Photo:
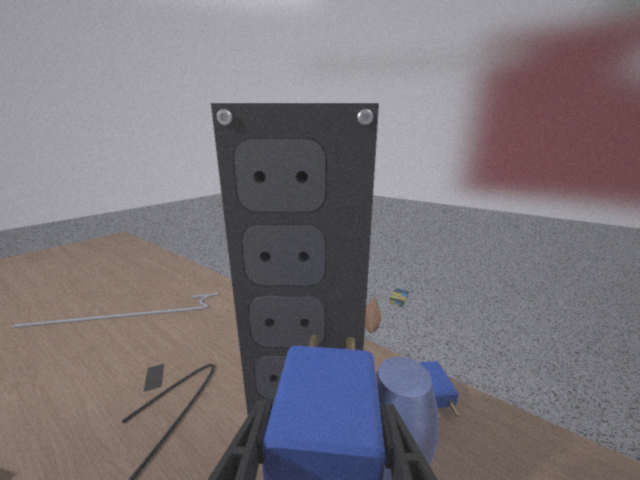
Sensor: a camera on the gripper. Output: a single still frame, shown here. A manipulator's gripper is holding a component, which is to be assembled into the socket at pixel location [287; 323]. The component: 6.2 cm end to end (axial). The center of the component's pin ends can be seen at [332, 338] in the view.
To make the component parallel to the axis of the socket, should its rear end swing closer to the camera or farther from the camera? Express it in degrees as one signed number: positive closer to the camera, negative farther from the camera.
1

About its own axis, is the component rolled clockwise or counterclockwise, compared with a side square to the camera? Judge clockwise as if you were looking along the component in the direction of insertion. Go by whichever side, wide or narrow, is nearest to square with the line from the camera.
Counterclockwise

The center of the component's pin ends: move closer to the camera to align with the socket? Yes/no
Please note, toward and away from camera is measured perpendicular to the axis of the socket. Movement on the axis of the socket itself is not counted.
Yes

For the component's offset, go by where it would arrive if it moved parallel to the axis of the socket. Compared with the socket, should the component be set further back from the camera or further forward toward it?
Further forward

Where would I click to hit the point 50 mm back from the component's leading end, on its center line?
[325, 431]

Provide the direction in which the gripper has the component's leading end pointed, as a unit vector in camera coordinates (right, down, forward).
[0.09, -0.35, 0.93]

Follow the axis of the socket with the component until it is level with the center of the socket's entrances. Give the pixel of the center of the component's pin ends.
[332, 331]

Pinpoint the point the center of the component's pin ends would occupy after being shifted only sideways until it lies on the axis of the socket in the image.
[286, 329]
